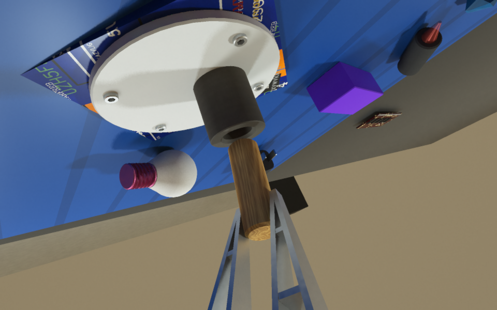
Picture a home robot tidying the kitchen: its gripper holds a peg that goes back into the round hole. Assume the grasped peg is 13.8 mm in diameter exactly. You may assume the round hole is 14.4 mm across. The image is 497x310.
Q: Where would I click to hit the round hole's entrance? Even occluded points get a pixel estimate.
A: (238, 135)
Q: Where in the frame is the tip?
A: (242, 147)
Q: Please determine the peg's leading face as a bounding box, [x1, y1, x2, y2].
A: [230, 138, 254, 155]
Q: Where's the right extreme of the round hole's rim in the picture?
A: (253, 130)
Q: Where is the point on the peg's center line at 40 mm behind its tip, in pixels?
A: (261, 226)
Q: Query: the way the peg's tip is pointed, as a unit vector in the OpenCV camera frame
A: [-0.18, -0.75, 0.64]
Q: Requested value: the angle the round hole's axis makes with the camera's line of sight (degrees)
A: 71°
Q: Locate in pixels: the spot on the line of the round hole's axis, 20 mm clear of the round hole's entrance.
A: (252, 175)
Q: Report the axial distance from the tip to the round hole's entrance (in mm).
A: 6.1 mm
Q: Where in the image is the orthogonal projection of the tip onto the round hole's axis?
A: (242, 147)
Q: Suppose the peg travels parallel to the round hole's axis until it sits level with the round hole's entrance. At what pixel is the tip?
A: (238, 135)
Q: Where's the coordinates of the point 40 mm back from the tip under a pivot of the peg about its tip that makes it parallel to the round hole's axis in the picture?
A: (273, 232)
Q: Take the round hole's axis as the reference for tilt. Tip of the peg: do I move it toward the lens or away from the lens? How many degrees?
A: Toward the lens, 24°
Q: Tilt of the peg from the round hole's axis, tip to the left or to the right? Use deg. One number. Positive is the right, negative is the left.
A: 4
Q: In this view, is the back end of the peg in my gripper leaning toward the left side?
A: Yes
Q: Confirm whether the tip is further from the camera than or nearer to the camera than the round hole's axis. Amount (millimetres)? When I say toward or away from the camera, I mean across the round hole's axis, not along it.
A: nearer, 0.1 mm
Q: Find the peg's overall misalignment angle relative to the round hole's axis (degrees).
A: 24°
